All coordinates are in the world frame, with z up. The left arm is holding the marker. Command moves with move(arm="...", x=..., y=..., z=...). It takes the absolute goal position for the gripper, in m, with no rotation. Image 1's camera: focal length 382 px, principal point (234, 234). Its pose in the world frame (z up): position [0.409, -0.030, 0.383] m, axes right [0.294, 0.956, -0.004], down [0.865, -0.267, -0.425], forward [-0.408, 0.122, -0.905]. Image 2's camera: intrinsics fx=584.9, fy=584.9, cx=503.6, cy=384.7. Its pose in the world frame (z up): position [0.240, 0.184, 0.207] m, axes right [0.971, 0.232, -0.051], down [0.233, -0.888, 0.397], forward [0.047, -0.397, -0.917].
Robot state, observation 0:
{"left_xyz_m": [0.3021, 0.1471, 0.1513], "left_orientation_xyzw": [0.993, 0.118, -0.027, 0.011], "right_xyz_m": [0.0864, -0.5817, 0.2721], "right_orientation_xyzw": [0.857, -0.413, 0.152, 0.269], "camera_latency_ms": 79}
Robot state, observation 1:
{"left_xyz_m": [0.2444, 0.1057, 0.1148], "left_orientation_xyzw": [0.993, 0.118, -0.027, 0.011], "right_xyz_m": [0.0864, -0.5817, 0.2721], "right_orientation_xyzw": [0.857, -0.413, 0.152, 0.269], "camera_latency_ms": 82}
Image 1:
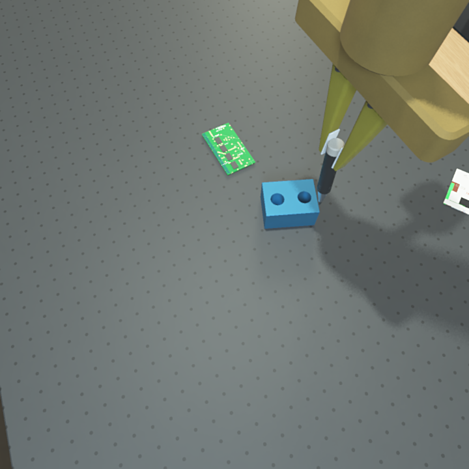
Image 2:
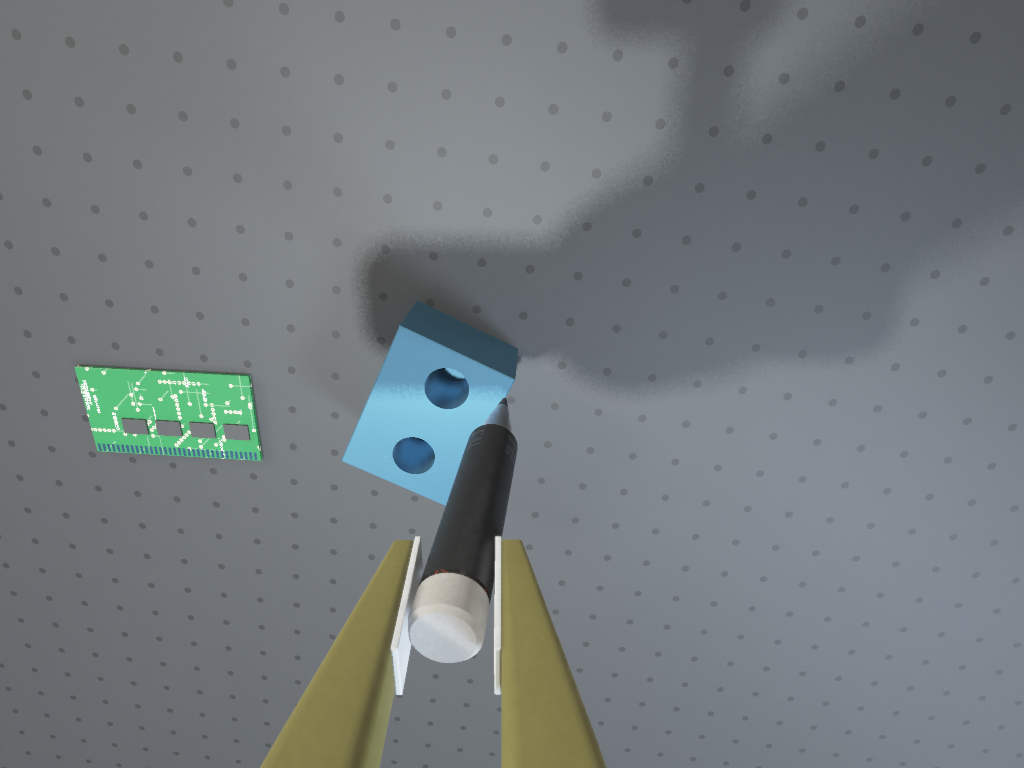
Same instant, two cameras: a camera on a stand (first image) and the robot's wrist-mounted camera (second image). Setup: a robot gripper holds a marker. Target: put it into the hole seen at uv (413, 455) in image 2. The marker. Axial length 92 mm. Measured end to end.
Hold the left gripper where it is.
move(arm="left", x=0.2444, y=0.1057, z=0.1148)

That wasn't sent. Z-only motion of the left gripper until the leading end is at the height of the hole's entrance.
move(arm="left", x=0.2444, y=0.1057, z=0.1023)
